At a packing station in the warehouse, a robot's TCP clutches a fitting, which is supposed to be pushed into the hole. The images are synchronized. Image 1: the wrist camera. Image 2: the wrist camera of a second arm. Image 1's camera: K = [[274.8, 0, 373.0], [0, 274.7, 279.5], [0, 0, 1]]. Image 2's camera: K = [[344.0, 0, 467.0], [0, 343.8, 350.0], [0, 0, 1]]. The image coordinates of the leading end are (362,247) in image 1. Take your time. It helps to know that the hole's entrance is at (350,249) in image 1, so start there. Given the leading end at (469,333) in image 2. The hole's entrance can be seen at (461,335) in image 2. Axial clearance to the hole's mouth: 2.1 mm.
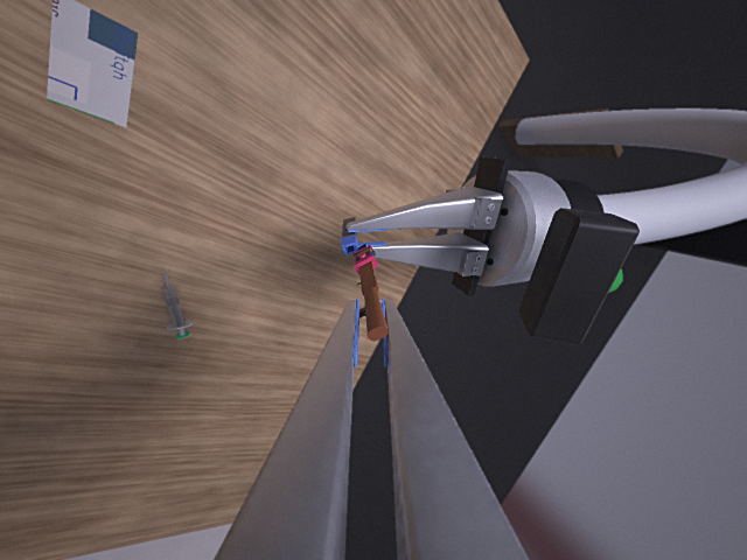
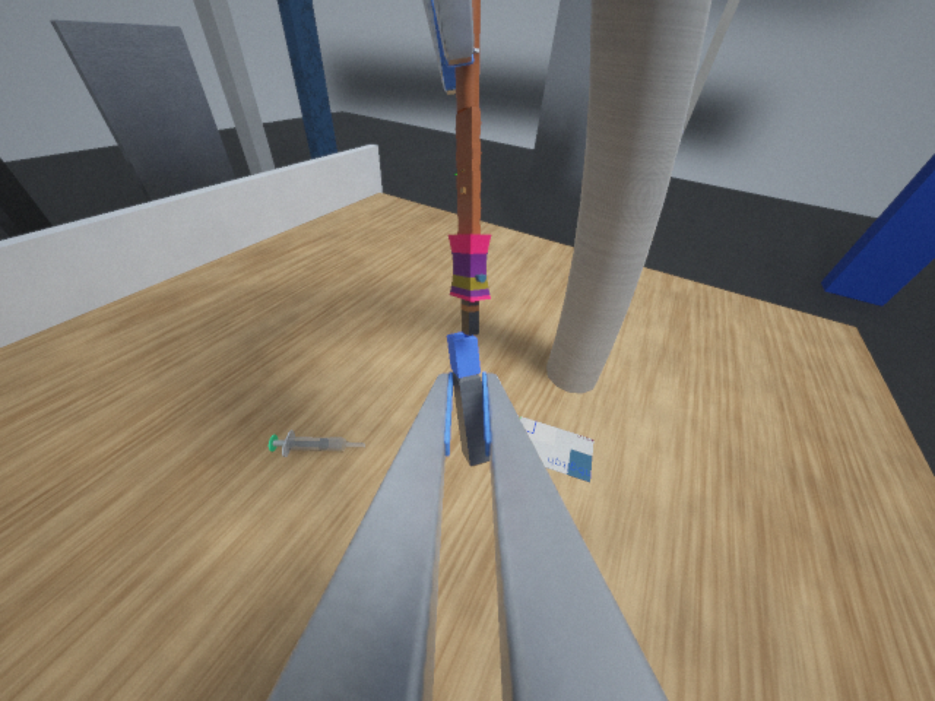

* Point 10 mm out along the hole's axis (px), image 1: (349,258)
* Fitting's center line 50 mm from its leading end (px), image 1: (371,296)
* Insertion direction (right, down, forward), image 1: [-0.06, -0.55, 0.84]
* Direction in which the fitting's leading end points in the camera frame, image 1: [-0.10, -0.46, 0.88]
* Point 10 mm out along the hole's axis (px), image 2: (456,298)
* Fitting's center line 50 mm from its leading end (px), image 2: (467,91)
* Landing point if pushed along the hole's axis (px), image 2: (470,341)
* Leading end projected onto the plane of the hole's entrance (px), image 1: (362,245)

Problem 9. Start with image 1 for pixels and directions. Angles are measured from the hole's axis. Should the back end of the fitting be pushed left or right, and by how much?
Left, 2°

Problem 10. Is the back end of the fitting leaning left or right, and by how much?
Right, 2°

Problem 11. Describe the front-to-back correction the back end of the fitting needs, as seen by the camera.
Leaning away from the camera

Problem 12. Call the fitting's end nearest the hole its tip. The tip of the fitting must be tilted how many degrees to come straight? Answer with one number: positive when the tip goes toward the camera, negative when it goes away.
+5°

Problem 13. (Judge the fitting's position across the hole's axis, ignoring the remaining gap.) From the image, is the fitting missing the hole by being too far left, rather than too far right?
No

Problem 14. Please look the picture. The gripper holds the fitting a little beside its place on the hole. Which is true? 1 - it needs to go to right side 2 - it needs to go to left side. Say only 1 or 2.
2

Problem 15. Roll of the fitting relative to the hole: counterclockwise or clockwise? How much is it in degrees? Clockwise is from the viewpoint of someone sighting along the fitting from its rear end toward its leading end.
Unclear from this view: somewhere between 8 degrees clockwise and 26 degrees counterclockwise. I'd look again from closer, or from another side.

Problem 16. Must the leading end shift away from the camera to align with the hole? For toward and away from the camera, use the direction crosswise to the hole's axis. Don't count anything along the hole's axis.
Yes
